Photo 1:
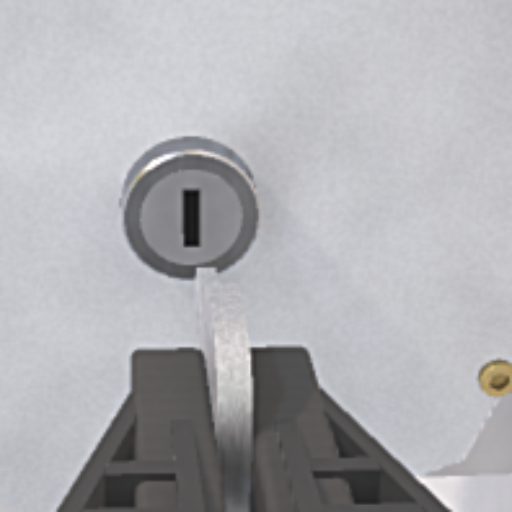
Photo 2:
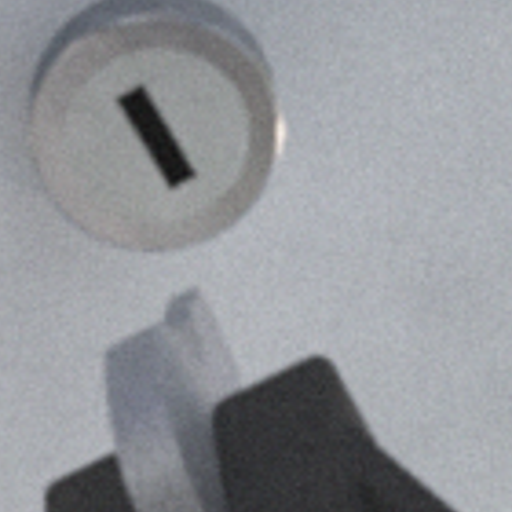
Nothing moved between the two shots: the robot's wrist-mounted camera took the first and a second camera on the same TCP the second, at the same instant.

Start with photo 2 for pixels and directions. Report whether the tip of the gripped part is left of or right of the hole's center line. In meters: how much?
0.0007 m right
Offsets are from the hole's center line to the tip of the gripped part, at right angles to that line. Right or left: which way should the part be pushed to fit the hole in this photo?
It should be pushed to the left.
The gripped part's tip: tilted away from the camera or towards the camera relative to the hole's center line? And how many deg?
1° towards
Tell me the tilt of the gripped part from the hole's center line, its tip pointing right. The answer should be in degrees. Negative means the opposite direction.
0
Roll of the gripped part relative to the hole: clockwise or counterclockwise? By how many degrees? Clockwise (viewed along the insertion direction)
2° clockwise
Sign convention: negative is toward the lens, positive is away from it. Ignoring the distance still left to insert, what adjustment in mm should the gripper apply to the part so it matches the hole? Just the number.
-1.6
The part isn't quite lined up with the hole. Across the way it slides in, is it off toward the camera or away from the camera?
away
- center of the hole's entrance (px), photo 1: (191, 218)
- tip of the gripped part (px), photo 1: (204, 290)
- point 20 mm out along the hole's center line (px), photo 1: (200, 276)
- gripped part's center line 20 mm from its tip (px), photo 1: (215, 365)
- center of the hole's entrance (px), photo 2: (156, 137)
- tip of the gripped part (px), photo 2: (191, 307)
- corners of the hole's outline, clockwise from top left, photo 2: (114, 98), (142, 83), (197, 175), (170, 190)
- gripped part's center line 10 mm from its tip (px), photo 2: (203, 375)
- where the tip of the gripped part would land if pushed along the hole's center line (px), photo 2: (168, 155)
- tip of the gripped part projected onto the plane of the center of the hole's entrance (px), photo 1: (190, 206)
